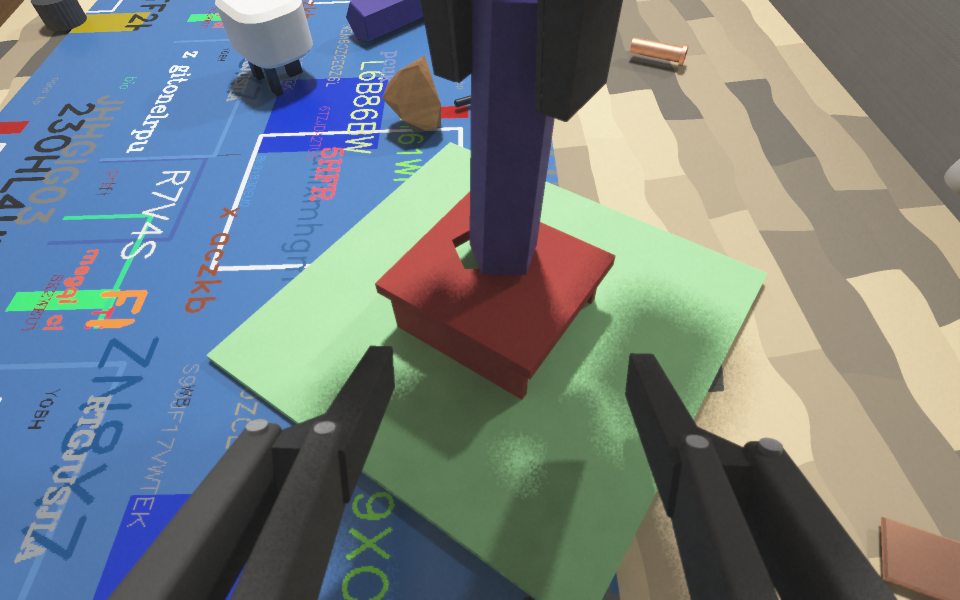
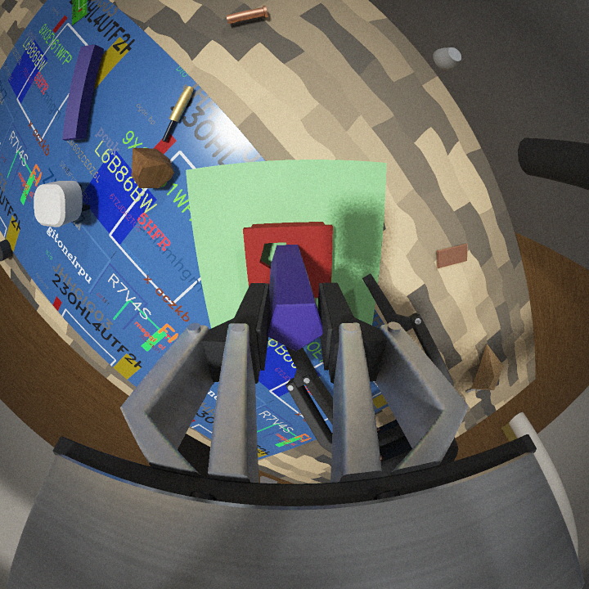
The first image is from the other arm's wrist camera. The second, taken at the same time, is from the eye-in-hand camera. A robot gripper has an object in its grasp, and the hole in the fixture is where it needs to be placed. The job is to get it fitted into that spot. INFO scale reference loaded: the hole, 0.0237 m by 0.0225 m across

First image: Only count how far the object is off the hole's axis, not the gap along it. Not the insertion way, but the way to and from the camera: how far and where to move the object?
5.3 mm farther from the camera

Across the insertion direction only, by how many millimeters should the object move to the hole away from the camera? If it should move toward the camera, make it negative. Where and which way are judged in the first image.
+5.3 mm

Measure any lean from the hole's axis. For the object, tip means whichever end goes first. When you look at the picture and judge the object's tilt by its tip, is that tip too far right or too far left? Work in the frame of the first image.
The tip is too far left.

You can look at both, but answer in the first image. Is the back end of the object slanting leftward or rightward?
It slants rightward.

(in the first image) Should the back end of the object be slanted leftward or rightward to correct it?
It should be slanted leftward.

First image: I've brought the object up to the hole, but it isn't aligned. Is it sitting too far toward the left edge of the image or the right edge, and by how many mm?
The right edge, 6.1 mm

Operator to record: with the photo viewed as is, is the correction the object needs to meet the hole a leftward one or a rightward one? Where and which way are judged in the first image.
Leftward
